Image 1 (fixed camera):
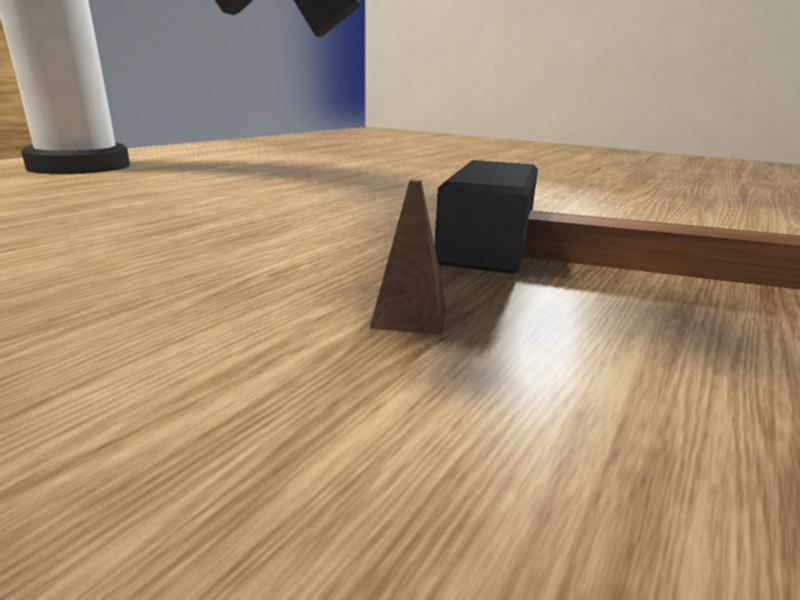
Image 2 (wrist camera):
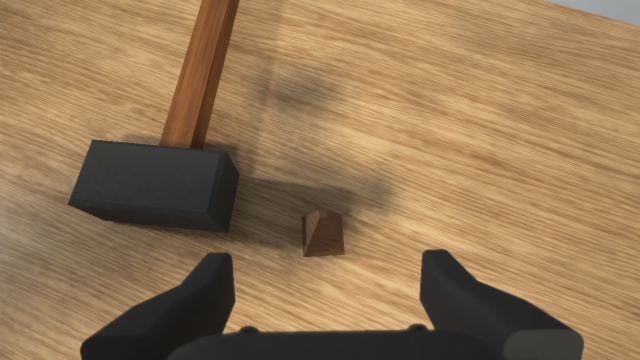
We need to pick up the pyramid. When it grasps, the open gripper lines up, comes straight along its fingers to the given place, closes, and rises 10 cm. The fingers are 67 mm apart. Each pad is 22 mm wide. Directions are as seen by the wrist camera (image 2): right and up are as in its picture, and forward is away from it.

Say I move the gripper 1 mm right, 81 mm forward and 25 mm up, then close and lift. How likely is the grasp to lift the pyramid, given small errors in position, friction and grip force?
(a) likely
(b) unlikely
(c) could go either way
c
